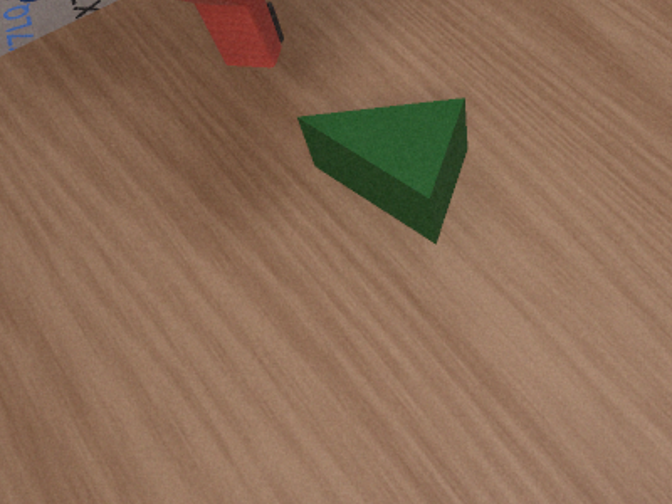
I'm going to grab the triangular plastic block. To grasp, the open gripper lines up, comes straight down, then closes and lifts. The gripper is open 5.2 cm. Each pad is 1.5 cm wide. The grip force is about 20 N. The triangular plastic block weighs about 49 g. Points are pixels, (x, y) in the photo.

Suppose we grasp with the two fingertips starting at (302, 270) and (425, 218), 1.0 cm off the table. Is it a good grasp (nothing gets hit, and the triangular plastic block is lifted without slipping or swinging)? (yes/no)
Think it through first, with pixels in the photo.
Way in: a finger hits the triangular plastic block at (417, 169).
Answer: no
